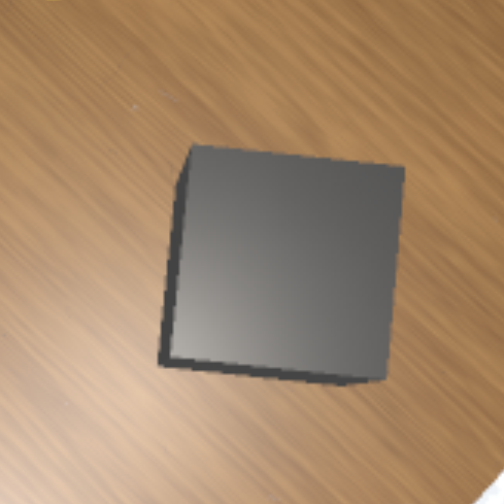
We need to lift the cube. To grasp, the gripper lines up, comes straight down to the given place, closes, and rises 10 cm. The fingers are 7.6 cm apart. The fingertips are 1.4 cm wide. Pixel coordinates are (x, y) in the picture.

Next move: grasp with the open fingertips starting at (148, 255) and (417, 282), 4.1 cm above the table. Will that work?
Yes
